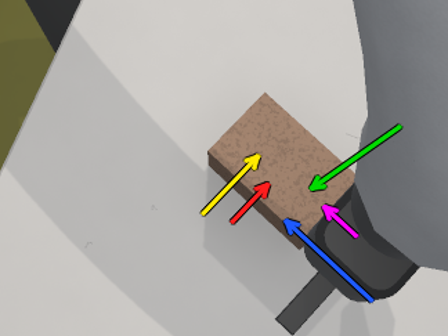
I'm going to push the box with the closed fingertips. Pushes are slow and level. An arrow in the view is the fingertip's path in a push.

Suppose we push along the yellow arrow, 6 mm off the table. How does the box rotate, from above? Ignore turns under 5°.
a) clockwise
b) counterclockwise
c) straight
a
